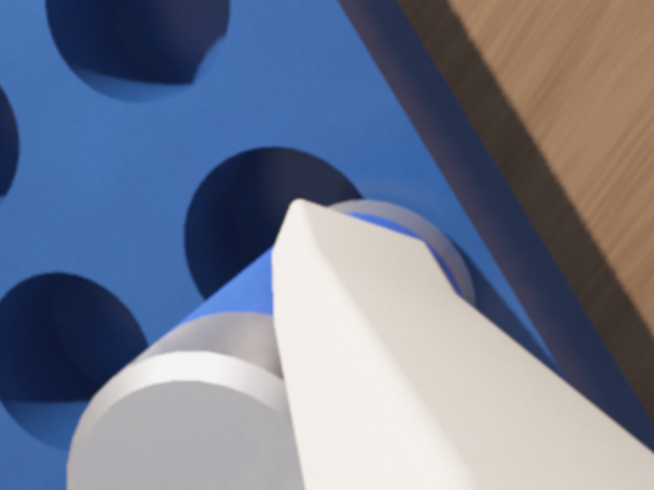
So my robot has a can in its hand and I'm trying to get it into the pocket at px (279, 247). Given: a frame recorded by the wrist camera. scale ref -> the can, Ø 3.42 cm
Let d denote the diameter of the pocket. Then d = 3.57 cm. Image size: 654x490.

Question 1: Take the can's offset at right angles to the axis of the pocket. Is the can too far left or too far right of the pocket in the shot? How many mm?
Right, 17.0 mm

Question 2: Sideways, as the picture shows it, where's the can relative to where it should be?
Too far right

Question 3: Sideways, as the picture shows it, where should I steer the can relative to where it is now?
Further left

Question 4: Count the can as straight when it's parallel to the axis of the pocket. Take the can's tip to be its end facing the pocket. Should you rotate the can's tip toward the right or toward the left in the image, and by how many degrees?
Toward the left, 2°

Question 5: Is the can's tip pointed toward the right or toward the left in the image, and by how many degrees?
Toward the right, 2°

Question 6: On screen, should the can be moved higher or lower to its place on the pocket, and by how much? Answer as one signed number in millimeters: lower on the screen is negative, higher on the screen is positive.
+6.8 mm

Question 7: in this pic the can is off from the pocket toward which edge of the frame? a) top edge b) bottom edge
b
